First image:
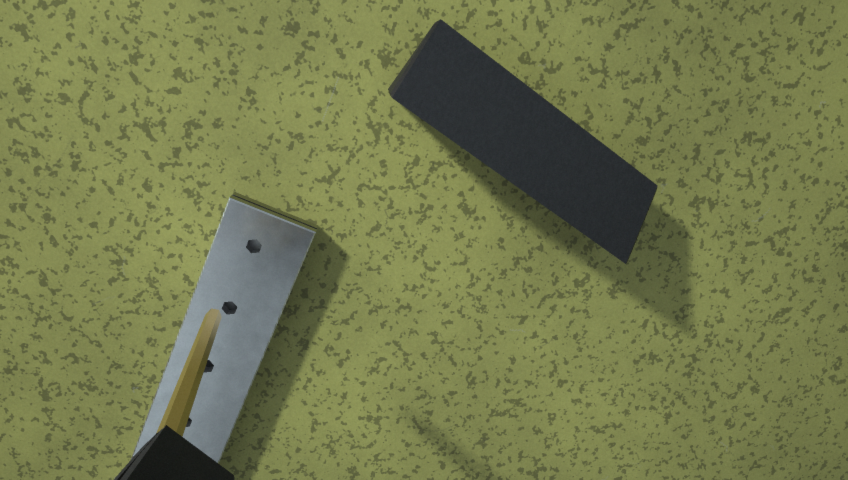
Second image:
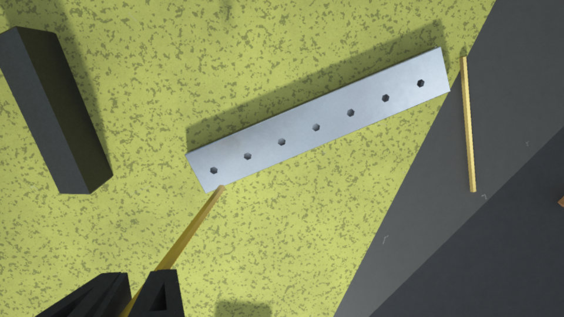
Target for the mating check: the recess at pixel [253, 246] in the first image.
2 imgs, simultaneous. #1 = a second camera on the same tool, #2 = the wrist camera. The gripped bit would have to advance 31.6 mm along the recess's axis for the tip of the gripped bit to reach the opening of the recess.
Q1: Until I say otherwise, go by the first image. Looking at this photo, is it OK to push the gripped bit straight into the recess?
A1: No. Tilt the gripped bit's rear end 8° left and 5° down in the image, pivoting on its tip. Turn it 22° counterclockwise, as seen from its rear end. Shift the gripped bit 3.9 mm right and 6.9 mm up in the image. Then guide it straight in.
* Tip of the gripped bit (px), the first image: x=213, y=315
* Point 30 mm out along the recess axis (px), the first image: x=229, y=284
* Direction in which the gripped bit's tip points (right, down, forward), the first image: [-0.22, -0.20, 0.95]
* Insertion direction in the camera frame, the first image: [-0.09, -0.29, 0.95]
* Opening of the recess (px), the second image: x=213, y=170
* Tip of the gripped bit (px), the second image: x=221, y=188
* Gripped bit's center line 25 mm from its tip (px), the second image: x=204, y=211
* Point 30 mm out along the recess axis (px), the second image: x=205, y=191
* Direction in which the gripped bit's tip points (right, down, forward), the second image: [0.06, -0.26, 0.96]
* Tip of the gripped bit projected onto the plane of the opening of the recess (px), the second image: x=227, y=166
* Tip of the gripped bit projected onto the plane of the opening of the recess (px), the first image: x=242, y=269
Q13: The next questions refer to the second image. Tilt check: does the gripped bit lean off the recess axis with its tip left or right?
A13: Right
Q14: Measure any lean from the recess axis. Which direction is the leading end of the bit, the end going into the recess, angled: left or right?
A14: right
